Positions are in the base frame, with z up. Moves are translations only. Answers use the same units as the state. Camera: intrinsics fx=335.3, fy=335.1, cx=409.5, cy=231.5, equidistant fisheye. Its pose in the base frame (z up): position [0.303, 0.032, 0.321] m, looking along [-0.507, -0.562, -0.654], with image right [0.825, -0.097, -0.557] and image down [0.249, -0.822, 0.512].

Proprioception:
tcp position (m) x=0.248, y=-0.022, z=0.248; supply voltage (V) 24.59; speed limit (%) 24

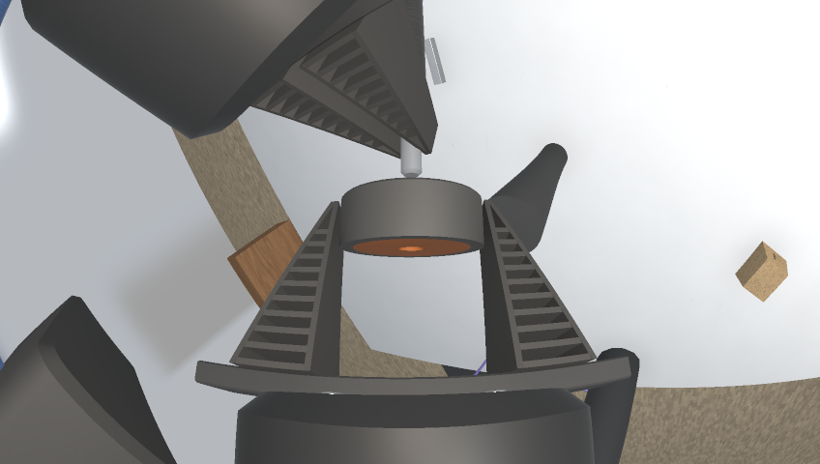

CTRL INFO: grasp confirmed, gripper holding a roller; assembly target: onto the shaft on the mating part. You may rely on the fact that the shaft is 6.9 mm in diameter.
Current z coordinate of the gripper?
0.248 m

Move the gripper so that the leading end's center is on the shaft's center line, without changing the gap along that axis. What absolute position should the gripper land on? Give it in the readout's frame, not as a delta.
x=0.248, y=-0.022, z=0.248

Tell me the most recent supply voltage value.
24.59 V
